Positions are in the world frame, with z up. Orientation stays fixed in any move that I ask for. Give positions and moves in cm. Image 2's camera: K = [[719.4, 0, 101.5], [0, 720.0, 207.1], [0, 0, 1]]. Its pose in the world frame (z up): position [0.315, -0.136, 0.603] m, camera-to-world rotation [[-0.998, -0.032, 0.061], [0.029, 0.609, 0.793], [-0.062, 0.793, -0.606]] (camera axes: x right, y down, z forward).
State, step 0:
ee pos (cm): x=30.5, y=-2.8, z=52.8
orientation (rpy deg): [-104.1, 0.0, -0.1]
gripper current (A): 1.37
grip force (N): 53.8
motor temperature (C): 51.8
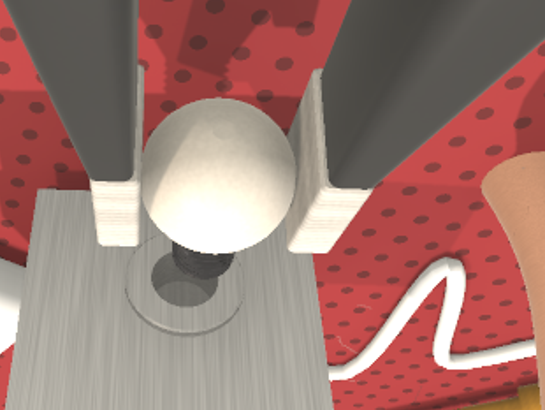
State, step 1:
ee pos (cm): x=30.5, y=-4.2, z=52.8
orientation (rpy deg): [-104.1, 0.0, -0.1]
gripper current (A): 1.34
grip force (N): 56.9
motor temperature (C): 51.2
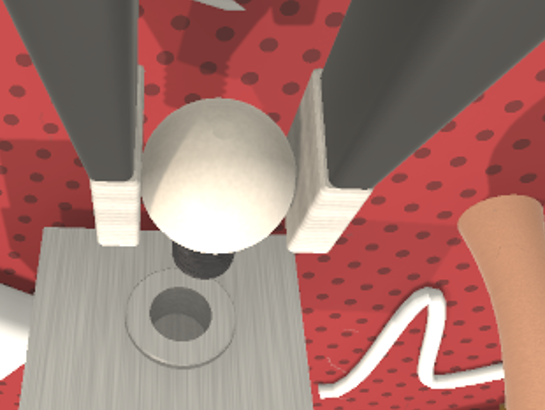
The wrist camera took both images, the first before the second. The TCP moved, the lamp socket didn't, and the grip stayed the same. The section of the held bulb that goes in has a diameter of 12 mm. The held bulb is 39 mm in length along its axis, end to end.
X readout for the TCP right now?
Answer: 30.5

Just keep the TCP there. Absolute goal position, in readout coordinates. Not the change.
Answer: x=30.5, y=-4.2, z=52.8
